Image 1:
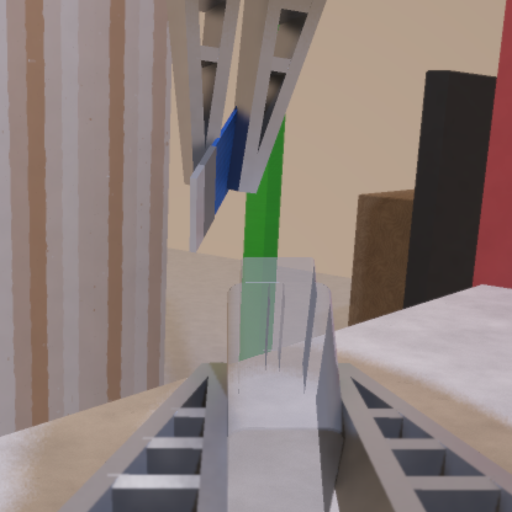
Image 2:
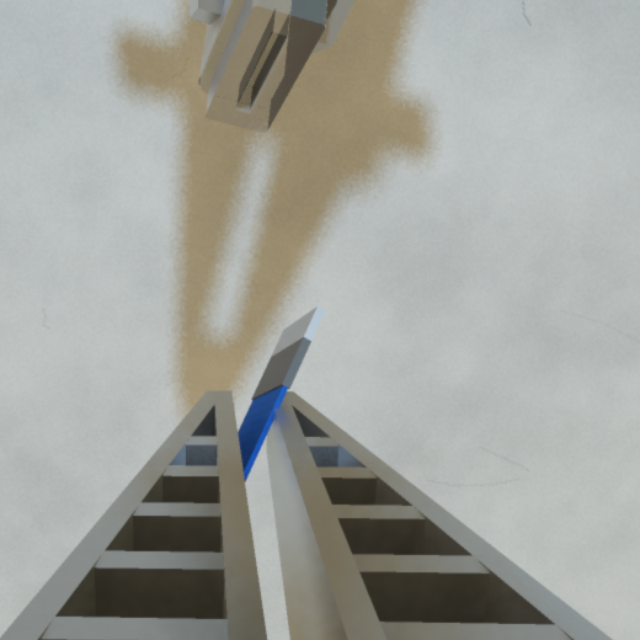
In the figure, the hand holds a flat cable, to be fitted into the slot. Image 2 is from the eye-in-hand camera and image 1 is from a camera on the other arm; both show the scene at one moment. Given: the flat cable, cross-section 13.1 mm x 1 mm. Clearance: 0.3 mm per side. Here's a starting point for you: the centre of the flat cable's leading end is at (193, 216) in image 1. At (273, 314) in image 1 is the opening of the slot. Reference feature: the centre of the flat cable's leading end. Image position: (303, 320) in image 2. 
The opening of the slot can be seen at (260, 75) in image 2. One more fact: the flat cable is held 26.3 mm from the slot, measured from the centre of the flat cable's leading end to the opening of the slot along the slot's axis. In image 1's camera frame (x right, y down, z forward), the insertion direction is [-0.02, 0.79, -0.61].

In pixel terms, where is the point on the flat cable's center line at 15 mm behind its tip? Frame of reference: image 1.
(221, 167)
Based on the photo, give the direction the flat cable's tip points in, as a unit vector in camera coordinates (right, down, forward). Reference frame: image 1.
[-0.30, 0.63, -0.72]
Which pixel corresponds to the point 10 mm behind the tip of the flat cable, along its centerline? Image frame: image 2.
(269, 394)
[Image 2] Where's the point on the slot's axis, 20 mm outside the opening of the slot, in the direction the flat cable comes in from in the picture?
(243, 219)
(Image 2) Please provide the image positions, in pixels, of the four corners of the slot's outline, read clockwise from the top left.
(272, 34), (287, 38), (249, 112), (236, 108)
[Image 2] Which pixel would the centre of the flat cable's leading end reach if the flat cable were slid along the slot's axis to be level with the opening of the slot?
(318, 138)
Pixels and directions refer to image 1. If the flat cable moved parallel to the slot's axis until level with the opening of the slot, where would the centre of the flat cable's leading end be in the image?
(188, 356)
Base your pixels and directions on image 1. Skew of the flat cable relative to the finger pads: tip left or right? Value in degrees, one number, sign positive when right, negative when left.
-25
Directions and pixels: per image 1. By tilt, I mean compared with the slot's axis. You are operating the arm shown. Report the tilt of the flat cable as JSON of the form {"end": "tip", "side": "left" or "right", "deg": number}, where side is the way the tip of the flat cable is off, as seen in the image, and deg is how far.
{"end": "tip", "side": "left", "deg": 16}
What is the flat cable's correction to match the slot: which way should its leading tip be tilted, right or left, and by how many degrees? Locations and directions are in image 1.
Right, 16 degrees
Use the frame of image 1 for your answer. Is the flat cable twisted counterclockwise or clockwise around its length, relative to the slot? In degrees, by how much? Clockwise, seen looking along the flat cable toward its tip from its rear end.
0 deg
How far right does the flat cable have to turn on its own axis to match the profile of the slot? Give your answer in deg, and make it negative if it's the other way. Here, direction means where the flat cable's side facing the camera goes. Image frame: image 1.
0
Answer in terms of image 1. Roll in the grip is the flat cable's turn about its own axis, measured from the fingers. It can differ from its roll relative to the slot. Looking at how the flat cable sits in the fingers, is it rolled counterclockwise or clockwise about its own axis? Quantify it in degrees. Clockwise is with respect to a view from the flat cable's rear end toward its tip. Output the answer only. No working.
13 deg clockwise
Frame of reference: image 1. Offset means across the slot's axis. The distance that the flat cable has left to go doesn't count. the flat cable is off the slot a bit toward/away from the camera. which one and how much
away, 8.4 mm
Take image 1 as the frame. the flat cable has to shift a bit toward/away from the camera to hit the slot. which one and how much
toward, 8.4 mm
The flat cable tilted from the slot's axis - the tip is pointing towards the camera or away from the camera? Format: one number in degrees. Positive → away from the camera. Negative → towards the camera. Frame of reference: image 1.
-11
